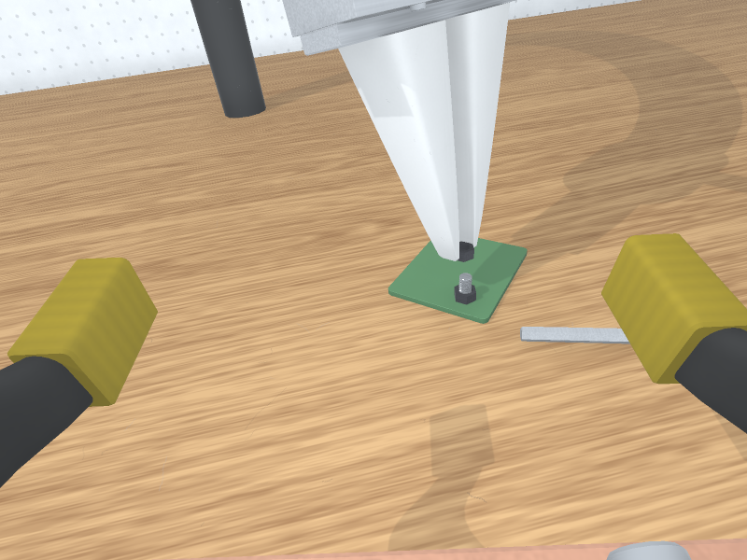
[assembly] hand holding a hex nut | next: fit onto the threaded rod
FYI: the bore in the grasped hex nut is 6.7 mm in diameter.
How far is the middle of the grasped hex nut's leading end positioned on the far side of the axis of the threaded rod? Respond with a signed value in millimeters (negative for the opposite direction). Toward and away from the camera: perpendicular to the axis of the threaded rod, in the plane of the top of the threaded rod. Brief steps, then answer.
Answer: Lower end at (462, 256), threaded rod at (465, 276)
Gap along the axis ≈ 8.1 mm
Pushed straight on, it lands at (461, 270)
Its miss has a component of 5.7 px farther from the camera
Scale that way ≈ 1.27 px/mm
Offset = 5.7 / 1.27 = 4.5 mm
Final answer: 4.5
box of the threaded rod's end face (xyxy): [459, 272, 471, 280]
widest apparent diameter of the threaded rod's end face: 13 px
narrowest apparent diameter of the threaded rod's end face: 7 px
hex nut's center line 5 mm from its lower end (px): (462, 247)
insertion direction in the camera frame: [0.10, 0.79, 0.60]
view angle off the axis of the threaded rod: 53°
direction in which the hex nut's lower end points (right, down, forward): [0.06, 0.84, 0.54]
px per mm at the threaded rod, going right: 2.2
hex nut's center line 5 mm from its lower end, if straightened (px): (462, 247)
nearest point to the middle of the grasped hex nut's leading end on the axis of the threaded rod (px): (466, 262)
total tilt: 5°
